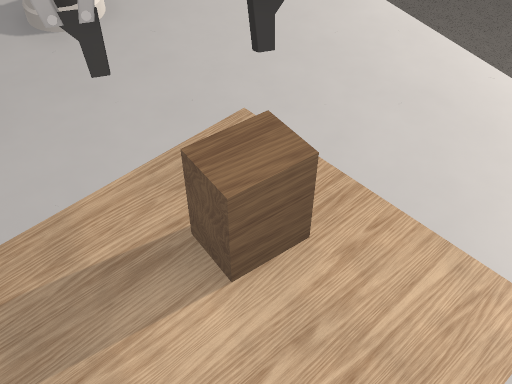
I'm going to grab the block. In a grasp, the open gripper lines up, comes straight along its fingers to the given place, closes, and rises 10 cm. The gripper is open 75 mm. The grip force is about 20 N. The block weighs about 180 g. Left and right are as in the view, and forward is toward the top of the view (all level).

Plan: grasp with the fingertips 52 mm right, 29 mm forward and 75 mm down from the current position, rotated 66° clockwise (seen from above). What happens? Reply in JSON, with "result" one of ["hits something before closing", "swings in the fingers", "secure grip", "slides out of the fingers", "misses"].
{"result": "secure grip"}
